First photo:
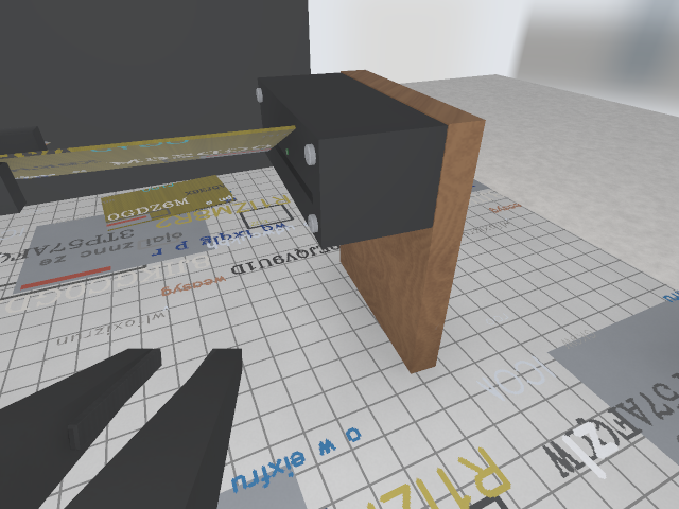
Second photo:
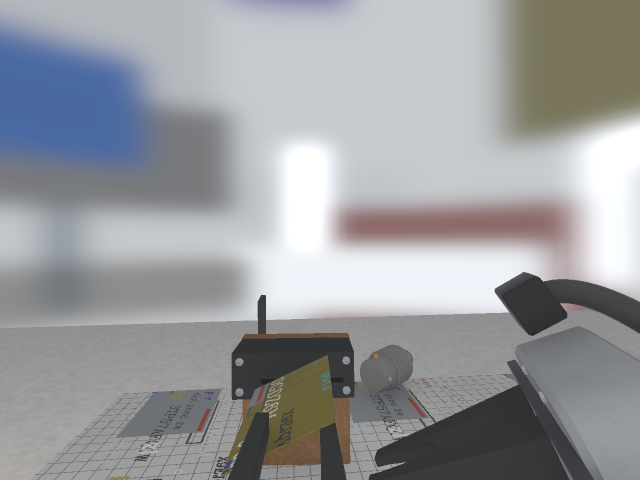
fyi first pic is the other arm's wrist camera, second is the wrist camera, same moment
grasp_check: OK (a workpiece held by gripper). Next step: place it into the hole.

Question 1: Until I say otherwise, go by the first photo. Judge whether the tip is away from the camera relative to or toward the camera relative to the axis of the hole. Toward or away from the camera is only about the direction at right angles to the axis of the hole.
away

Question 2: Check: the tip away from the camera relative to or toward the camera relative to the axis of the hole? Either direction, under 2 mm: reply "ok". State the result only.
away

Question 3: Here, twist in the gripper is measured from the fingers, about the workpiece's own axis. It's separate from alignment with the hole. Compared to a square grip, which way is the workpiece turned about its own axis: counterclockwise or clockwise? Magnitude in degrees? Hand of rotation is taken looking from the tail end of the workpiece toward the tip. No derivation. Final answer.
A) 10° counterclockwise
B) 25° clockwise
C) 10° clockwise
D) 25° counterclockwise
D

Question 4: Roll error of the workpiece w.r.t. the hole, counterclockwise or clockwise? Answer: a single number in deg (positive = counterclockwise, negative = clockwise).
25

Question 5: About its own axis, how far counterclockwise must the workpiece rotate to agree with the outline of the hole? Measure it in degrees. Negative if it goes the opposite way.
-25

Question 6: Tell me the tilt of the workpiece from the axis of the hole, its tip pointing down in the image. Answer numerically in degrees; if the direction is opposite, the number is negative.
0

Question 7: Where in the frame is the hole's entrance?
[288, 164]

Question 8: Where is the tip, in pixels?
[279, 140]

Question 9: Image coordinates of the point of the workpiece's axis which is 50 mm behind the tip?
[119, 158]

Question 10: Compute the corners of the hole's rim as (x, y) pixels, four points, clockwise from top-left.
[271, 135], [312, 193], [313, 204], [272, 143]

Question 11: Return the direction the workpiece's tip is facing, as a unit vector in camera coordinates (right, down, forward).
[0.94, -0.19, 0.28]

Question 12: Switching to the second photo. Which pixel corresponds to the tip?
[291, 372]

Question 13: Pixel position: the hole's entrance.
[302, 380]

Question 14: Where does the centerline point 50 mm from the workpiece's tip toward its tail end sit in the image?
[285, 408]

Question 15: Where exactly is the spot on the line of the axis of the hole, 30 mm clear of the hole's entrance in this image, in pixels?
[300, 401]

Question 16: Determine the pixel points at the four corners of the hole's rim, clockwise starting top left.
[260, 379], [343, 377], [343, 382], [261, 383]

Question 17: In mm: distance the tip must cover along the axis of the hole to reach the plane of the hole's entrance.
1 mm

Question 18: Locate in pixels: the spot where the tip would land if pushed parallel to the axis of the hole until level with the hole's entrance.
[291, 372]

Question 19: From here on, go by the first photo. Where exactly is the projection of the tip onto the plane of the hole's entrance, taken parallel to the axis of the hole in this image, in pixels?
[282, 140]
